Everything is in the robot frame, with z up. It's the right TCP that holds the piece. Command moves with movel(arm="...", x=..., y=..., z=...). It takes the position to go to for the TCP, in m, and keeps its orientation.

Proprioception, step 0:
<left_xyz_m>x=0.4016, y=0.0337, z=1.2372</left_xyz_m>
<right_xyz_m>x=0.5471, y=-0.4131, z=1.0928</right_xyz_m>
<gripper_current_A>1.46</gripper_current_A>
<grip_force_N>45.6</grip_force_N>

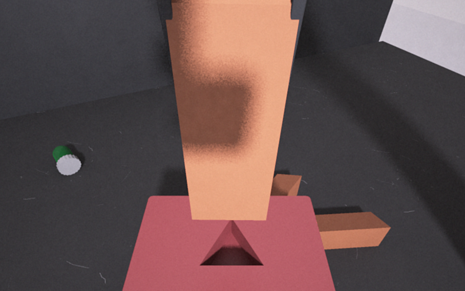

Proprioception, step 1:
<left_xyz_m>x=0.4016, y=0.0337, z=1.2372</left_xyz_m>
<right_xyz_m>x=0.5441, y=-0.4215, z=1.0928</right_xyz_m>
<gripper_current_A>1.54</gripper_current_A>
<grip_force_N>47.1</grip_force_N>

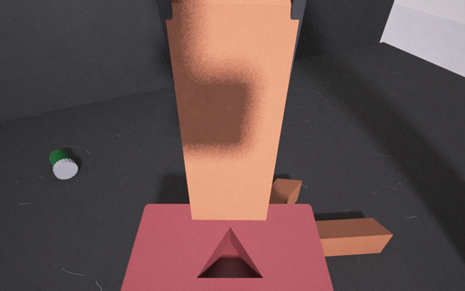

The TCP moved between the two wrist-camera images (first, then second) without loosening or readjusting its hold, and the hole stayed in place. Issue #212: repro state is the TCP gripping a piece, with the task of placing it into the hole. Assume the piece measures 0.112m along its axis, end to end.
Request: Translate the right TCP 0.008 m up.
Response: movel(arm="right", x=0.5441, y=-0.4215, z=1.1008)
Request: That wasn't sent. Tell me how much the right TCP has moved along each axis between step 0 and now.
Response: x=-0.0030, y=-0.0084, z=0.0000
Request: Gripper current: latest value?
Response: 1.54 A
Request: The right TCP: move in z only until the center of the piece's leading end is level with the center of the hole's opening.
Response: movel(arm="right", x=0.5441, y=-0.4215, z=1.0268)
